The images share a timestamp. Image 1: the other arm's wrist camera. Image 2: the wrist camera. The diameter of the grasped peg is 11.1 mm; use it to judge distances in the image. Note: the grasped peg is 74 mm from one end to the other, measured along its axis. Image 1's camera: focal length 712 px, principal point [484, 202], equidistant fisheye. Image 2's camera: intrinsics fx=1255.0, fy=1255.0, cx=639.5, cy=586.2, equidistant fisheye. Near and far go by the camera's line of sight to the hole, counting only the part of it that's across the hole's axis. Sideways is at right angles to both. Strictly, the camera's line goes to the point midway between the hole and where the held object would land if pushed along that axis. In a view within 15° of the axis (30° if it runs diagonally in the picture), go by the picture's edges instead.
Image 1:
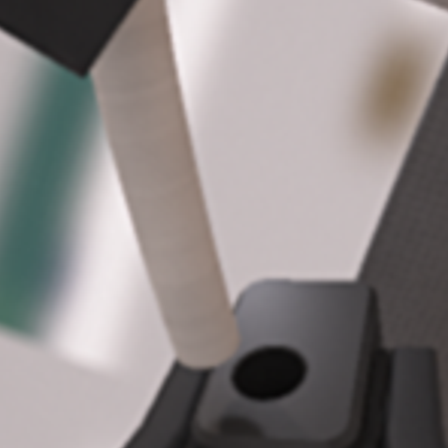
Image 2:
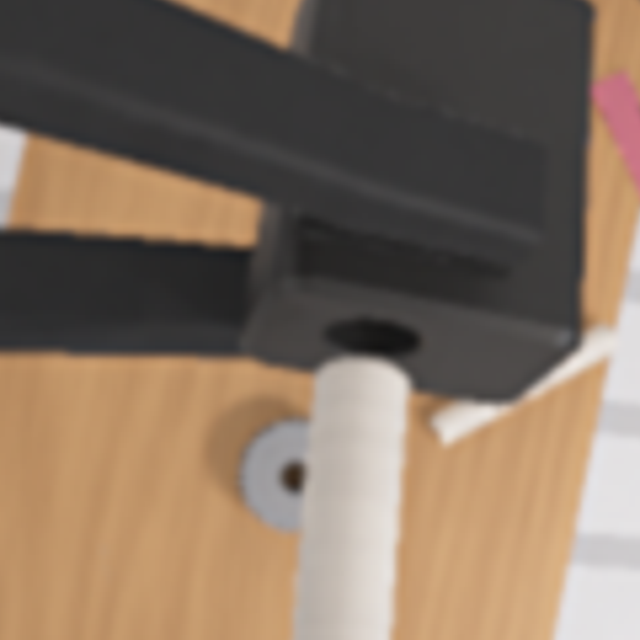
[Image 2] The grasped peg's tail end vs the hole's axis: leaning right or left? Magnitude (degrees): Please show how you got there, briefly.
Leading end at [362, 372]
30 mm back along its center line: [342, 619]
If it were straight, that would be at [342, 619]
The difference has a component of 0.0 px left
At about 8.79 px/mm, that's 0.0 / 8.79 = 0.0 mm
Its tail end leans asin(0.0 / 30) = 0° that way
=> 0°

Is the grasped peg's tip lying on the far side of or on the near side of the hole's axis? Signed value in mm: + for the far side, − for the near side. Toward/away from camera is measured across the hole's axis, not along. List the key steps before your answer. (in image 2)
Image 2: leading end at [362, 372], hole at [372, 340]
Image 1: leading end at [208, 347], hole at [269, 372]
Let g be the gap along the axis, d the offset away from image 2's camera, and s the offset to the right in image 2
s ≈ -0.8 mm
In image 2 it looks 3.9 mm out along the axis: 0.91 g + 0.4 d = 3.9
In image 1 it looks -8.6 mm across the axis (right is positive): 0.99 d + 0.15 s = -8.6
Solving: g = 8.1 mm, d = -8.6 mm
=> -8.6
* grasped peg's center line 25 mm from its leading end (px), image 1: [169, 217]
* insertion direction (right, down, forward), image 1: [-0.01, 0.84, 0.54]
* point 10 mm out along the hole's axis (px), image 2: [365, 413]
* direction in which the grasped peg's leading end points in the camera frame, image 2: [0.02, -0.97, 0.23]
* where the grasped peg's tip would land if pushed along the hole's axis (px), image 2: [368, 311]
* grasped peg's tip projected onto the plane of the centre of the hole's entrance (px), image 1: [219, 382]
